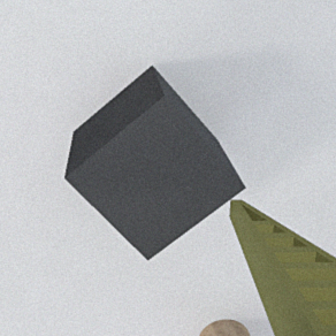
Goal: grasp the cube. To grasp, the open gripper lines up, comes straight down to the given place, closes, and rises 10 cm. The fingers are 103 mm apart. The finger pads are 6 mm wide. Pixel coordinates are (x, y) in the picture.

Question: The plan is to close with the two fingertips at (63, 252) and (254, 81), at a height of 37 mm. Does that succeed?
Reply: Yes.
